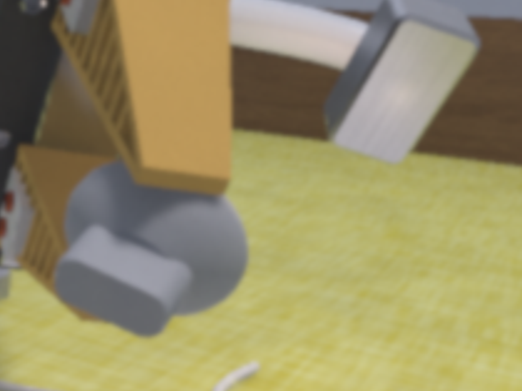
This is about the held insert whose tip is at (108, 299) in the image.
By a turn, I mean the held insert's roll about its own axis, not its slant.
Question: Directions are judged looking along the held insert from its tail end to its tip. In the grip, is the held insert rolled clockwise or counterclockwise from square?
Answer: clockwise

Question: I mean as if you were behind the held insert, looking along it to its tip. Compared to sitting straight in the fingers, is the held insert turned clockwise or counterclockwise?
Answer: clockwise

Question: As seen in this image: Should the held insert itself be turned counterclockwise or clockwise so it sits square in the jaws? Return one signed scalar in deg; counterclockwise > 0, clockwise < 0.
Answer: -4

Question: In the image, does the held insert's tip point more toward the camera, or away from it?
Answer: toward
